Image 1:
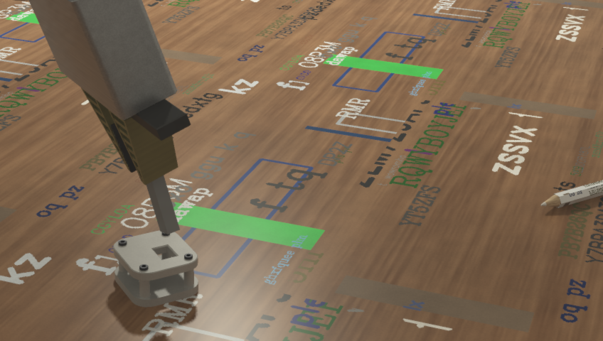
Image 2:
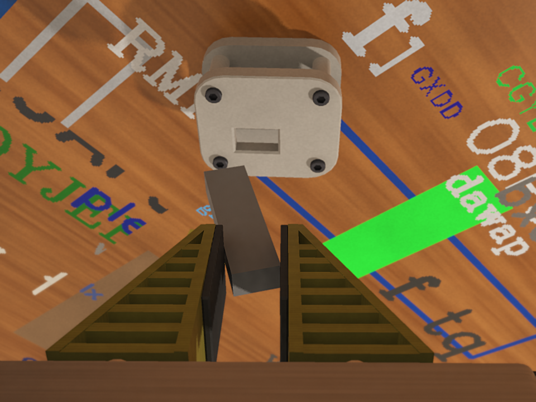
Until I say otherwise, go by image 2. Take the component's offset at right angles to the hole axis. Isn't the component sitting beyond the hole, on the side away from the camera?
Yes
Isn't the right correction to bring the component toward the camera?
Yes
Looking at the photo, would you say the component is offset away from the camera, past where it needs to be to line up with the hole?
Yes
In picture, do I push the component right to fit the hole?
Yes
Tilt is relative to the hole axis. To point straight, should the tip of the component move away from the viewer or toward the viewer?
toward
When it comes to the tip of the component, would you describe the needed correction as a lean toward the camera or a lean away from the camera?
Toward
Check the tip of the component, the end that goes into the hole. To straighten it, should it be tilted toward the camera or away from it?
Toward the camera
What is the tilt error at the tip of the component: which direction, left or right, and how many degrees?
Left, 15°
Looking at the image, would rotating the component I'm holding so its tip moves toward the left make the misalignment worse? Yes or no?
Yes
